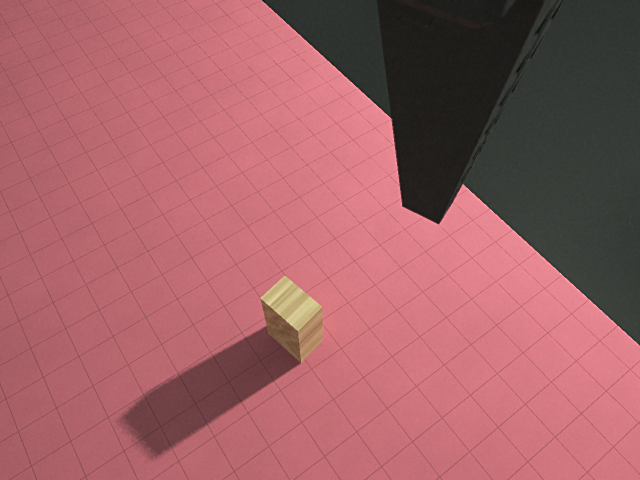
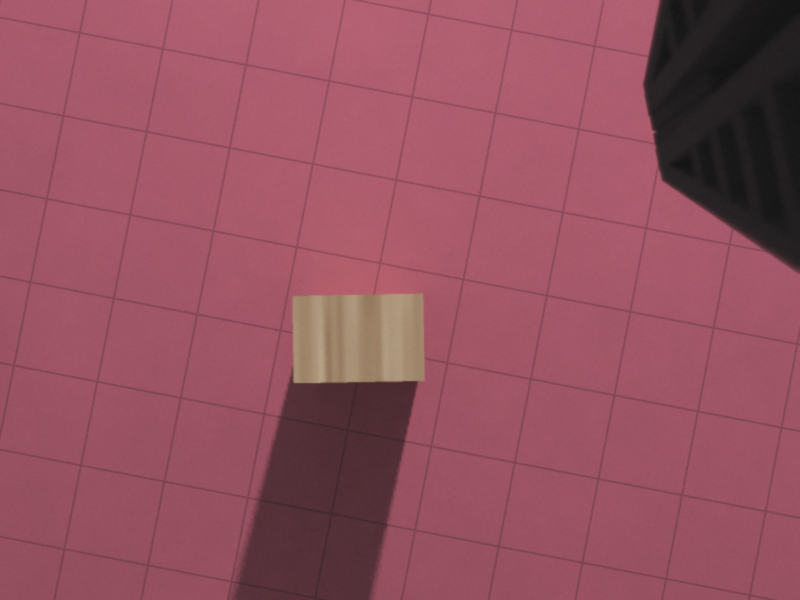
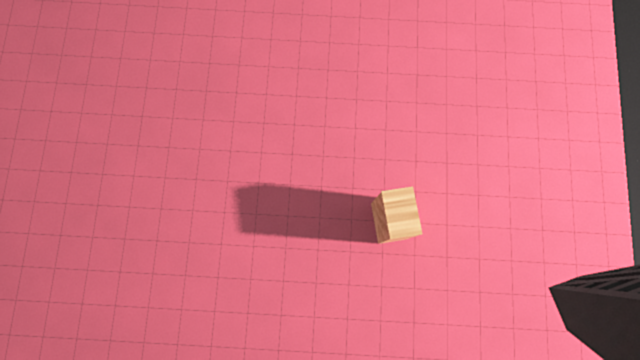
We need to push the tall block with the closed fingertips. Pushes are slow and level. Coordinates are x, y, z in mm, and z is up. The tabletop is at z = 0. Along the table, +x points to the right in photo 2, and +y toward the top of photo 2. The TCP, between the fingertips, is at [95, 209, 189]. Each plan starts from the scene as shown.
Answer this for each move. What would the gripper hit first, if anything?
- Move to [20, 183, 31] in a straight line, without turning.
The tall block
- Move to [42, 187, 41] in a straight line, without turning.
The tall block
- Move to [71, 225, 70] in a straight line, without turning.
Nothing
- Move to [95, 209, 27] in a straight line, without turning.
Nothing
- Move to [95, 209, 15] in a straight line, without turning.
Nothing
